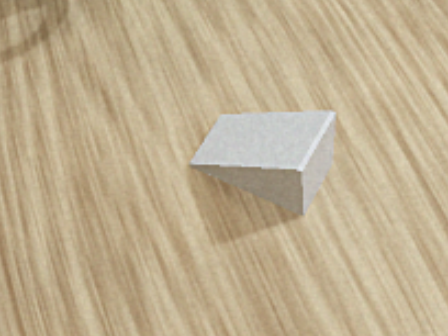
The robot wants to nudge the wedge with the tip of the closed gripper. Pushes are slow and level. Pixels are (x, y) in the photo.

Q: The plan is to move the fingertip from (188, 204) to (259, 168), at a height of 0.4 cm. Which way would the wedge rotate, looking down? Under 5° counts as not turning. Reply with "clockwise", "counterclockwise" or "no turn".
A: clockwise
